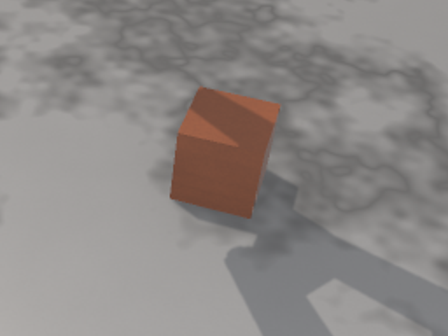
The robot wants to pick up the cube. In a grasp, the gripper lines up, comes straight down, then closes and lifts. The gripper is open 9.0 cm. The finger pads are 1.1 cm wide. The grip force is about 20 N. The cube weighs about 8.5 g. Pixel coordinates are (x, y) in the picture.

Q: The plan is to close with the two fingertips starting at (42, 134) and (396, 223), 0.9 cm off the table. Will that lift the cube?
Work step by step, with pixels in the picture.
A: Way in: clear.
The fingers overlap it by 1.2 cm from their tips.
Width at the pads: 2.0 cm
Once gripped, the pads press on it head-on.
Weight: about 8.5 g
Center of mass: (224, 151), 0.9 cm horizontally from the middle of where it's gripped
The pads can hold that.
Answer: Yes.
